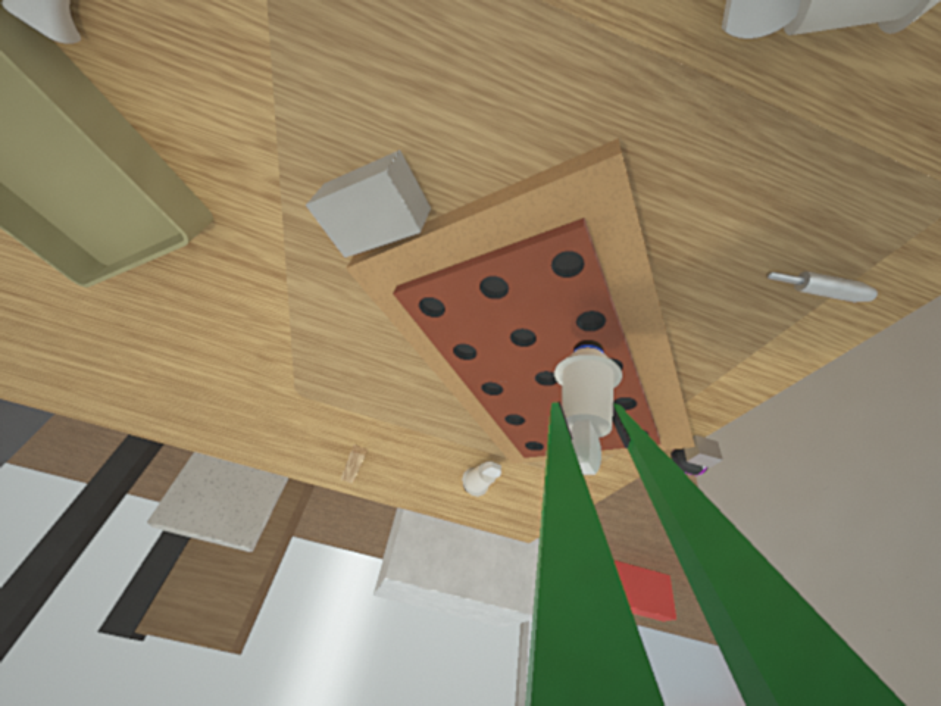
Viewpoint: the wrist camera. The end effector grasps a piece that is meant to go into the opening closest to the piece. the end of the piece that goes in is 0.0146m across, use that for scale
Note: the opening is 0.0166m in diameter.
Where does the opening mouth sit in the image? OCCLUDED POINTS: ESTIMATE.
[590, 321]

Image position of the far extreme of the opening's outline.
[591, 331]

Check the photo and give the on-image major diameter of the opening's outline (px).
31 px

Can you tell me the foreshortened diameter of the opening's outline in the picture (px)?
21 px

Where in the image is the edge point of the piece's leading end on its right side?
[602, 348]

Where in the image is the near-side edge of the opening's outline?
[590, 310]

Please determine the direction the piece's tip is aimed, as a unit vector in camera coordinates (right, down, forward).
[0.20, -0.76, 0.62]

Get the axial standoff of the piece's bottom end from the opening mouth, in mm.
27.7 mm

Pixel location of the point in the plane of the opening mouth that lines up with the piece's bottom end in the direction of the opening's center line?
[586, 312]

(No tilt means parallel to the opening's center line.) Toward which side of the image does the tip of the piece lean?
Right

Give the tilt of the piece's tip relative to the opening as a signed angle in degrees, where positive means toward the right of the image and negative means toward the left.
+3°

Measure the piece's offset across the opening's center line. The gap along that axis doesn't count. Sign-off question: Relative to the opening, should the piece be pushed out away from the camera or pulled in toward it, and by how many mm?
Out away from the camera, 7.4 mm

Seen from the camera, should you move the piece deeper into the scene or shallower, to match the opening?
Deeper

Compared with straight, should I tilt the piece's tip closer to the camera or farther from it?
Farther from the camera.

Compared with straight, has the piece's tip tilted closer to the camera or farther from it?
Closer to the camera.
